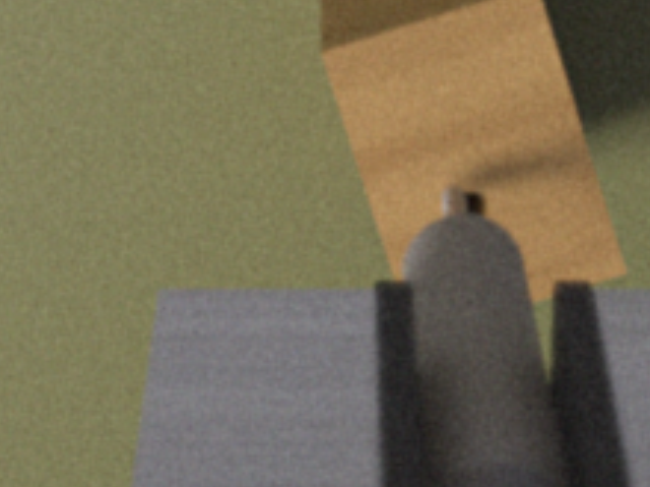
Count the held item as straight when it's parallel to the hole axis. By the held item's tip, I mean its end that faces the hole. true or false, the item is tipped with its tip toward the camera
true
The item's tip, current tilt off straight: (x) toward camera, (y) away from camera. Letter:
x
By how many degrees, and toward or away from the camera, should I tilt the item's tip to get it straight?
4 degrees, away from the camera.
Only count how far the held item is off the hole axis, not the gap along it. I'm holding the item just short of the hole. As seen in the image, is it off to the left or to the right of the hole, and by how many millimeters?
To the left, 1 mm
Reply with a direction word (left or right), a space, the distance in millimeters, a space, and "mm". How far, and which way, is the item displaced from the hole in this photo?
left 1 mm
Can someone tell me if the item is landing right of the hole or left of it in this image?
It's landing left of it.
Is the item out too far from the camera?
No
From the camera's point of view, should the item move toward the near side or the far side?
Toward the far side.
